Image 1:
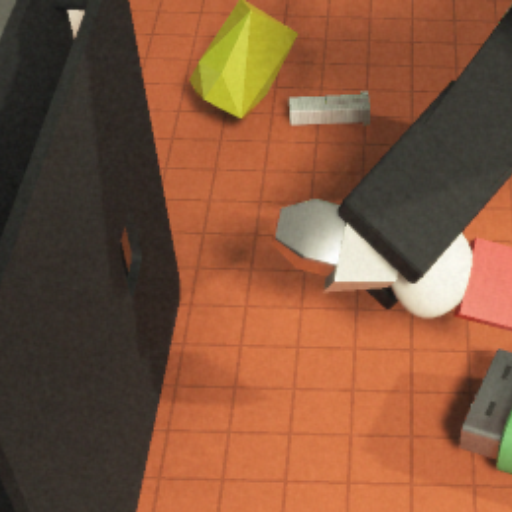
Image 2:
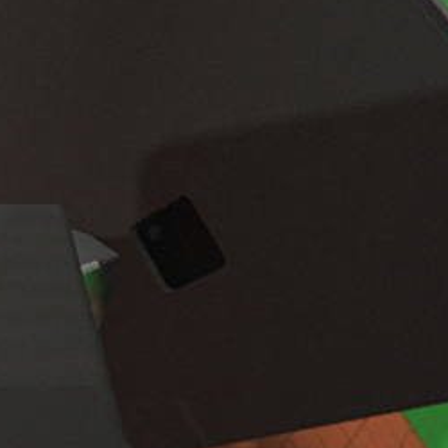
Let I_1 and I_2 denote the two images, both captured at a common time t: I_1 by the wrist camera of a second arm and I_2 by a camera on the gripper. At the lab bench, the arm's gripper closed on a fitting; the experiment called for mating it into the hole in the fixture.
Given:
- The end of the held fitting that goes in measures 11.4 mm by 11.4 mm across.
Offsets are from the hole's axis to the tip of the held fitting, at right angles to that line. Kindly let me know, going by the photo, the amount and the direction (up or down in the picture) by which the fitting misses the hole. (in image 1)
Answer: Up, 5.8 mm
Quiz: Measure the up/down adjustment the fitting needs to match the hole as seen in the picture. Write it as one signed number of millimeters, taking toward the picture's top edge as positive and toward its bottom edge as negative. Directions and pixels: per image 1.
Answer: -5.8 mm
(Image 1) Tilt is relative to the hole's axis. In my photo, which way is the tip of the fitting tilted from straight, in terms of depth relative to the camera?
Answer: Toward the camera
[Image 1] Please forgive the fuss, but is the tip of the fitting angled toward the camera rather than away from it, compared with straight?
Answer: Yes
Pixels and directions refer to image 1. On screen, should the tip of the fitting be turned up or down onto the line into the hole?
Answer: down
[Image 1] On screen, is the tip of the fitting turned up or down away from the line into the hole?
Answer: up
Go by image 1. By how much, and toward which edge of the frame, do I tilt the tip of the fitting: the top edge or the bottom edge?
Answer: 12.7° toward the bottom edge
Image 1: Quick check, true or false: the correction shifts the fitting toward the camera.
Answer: False
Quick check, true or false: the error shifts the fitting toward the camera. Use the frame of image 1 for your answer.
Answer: True
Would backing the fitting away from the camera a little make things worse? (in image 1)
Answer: No
